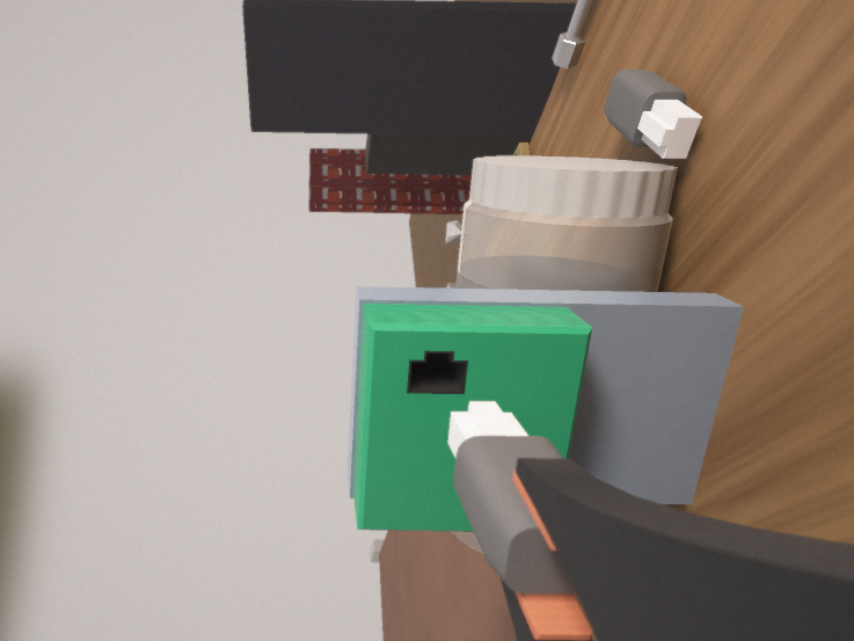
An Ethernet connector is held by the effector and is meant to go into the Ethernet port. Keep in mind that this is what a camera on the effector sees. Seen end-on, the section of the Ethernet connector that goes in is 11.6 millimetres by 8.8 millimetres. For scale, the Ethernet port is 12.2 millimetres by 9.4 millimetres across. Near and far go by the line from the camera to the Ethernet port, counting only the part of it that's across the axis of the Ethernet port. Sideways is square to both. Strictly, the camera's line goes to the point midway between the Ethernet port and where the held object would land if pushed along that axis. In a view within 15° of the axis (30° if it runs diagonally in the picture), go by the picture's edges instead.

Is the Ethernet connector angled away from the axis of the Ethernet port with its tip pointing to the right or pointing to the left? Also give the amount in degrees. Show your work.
Tip at (478,427)
30 mm back along its center line: (532,516)
If it were straight, that would be at (528,520)
The difference has a component of 6.0 px to the right
At about 6.76 px/mm, that's 6.0 / 6.76 = 0.9 mm
Its back end leans asin(0.9 / 30) = 2° that way, so its tip points to the left
Answer: 2° left
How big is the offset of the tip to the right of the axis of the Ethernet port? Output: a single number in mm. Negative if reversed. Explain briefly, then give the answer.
Tip at (478,427), Ethernet port at (437,377)
Gap along the axis ≈ 24.0 mm
Pushed straight in, it lands at (452,378)
Its miss has a component of 13.7 px to the right
Scale that way ≈ 4.43 px/mm
Offset = 13.7 / 4.43 = 3.1 mm
Answer: 3.1
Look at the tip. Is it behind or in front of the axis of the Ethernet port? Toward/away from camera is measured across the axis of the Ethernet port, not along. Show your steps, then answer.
Tip at (478,427), Ethernet port at (437,377)
Gap along the axis ≈ 24.0 mm
Pushed straight in, it lands at (452,378)
Its miss has a component of 7.5 px away from the viewer
Scale that way ≈ 3.96 px/mm
Offset = 7.5 / 3.96 = 1.9 mm
Answer: behind
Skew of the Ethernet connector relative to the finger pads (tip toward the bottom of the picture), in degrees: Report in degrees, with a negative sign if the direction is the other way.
1
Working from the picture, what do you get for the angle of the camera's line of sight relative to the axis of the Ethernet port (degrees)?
26
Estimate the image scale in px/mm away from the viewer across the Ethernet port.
4.0
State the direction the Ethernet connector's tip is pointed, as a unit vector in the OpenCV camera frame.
[-0.01, -0.32, 0.95]
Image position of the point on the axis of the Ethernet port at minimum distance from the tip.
(460,426)
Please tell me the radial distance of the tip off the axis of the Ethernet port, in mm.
3.6
